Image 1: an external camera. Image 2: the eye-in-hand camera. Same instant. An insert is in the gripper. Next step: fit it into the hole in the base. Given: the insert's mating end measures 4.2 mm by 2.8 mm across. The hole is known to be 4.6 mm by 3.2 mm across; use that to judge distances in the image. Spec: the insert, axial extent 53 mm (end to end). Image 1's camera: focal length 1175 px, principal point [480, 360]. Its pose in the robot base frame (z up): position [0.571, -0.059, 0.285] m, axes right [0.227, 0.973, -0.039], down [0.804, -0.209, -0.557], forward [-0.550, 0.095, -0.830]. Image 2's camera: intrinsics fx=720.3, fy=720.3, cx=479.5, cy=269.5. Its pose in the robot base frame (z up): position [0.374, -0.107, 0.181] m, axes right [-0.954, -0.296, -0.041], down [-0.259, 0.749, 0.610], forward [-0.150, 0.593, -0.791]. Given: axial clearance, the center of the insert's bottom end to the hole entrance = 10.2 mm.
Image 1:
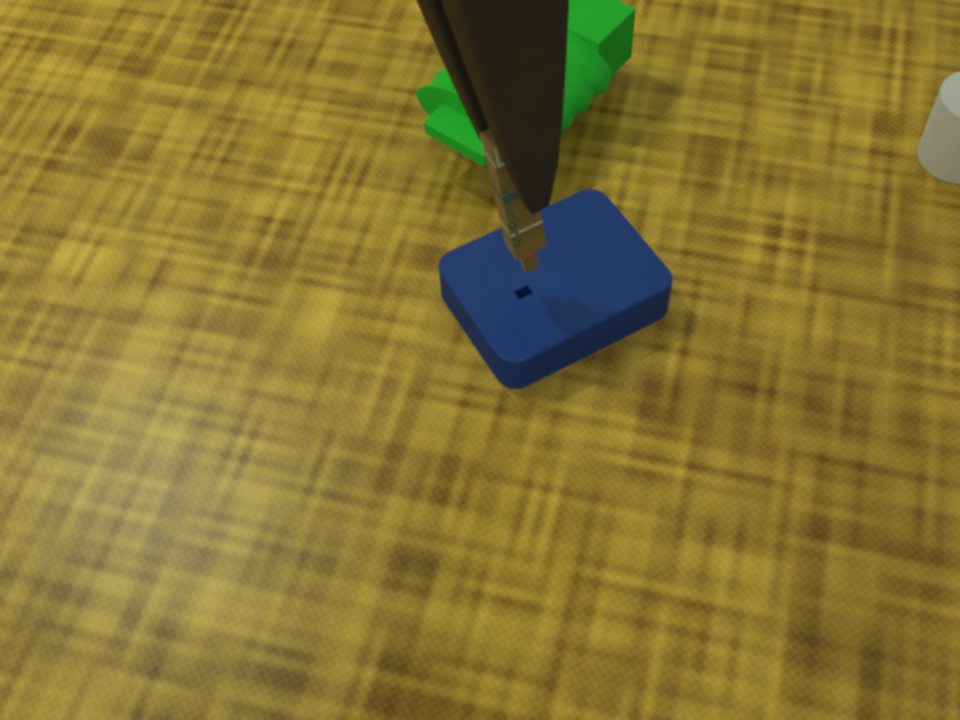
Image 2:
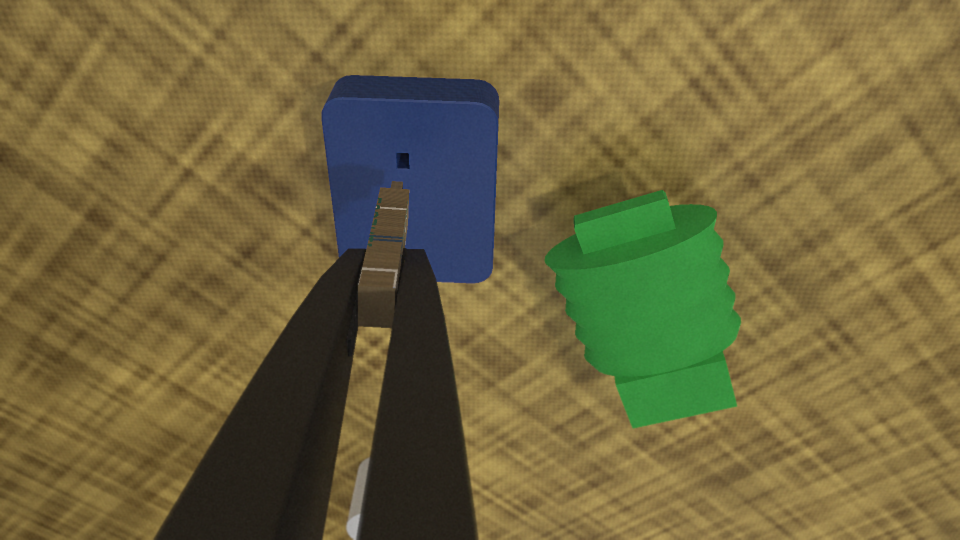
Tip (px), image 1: [530, 267]
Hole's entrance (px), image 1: [523, 291]
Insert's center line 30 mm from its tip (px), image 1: [515, 196]
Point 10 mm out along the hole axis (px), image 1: [523, 270]
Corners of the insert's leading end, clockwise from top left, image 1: [521, 267], [535, 260], [539, 267], [526, 273]
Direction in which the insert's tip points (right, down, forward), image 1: [0.16, 0.55, 0.82]
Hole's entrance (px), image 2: [402, 161]
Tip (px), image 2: [397, 188]
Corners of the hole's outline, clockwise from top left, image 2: [396, 153], [408, 153], [409, 169], [397, 168]
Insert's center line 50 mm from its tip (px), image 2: [378, 298]
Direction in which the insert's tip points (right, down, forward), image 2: [-0.02, -0.52, 0.85]
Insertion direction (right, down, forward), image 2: [0.04, -0.61, 0.79]
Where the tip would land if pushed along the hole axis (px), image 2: [402, 168]
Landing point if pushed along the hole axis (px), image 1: [530, 289]
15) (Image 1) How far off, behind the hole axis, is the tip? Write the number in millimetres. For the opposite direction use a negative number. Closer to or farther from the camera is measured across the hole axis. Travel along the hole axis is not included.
+1.0
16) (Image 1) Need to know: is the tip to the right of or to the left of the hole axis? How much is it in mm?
Right, 2.1 mm
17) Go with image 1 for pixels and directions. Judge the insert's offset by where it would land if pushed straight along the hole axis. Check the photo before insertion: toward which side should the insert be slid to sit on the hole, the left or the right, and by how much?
The left, 2.1 mm
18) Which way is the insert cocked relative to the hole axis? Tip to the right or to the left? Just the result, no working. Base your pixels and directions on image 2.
Left
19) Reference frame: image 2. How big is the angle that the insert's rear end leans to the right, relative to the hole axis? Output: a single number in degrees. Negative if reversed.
+2
